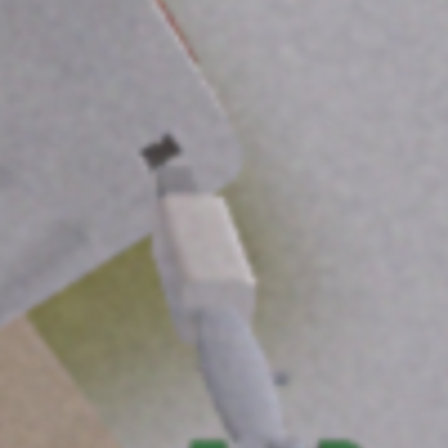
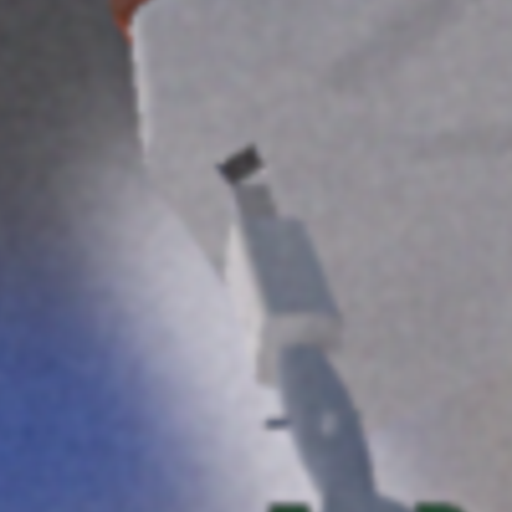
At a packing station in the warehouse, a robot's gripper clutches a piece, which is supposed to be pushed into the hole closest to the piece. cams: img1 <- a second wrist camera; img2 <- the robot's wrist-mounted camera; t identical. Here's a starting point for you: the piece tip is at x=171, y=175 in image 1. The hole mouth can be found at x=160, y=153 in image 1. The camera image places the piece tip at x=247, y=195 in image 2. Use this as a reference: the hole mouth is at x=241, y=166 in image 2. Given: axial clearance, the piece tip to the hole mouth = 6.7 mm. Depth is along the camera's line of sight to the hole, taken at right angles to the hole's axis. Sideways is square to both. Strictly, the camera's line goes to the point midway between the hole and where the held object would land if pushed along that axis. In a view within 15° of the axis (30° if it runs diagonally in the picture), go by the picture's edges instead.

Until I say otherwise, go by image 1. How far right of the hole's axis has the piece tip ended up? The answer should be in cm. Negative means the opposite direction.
0.0

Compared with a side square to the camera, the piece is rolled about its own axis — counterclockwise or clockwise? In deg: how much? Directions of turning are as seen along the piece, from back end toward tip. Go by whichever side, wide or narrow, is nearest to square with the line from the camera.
Hard to tell from this view: probably between 33.0° clockwise and 3.0° counterclockwise. I'd look again from closer, or from another side.

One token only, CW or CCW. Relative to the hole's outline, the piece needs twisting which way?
CCW

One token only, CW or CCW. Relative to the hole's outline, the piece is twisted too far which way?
CW
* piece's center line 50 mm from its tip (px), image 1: x=249, y=411
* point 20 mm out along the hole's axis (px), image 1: x=195, y=225
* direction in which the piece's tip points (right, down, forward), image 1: [0.00, -0.54, 0.84]
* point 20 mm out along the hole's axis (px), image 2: x=259, y=259
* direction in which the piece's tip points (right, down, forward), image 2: [0.00, -0.54, 0.84]
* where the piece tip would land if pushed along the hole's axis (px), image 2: x=241, y=166
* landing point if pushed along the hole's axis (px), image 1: x=160, y=152

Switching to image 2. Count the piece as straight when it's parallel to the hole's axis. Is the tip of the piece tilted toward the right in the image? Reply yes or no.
no

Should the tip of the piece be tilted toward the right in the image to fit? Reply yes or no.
yes
